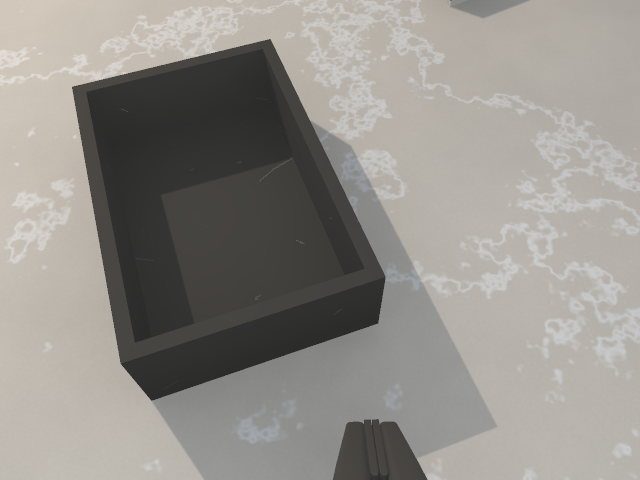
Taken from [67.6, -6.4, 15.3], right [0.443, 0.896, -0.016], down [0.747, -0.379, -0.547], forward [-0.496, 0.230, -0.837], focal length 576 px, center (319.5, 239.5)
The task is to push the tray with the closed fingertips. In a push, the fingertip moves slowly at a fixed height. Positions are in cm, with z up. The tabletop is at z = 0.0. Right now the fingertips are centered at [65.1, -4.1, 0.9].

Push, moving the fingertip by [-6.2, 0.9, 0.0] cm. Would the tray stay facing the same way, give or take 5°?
No

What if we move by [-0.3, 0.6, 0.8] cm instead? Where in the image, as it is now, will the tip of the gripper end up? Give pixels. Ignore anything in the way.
[389, 420]

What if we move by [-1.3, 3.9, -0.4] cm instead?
[469, 344]
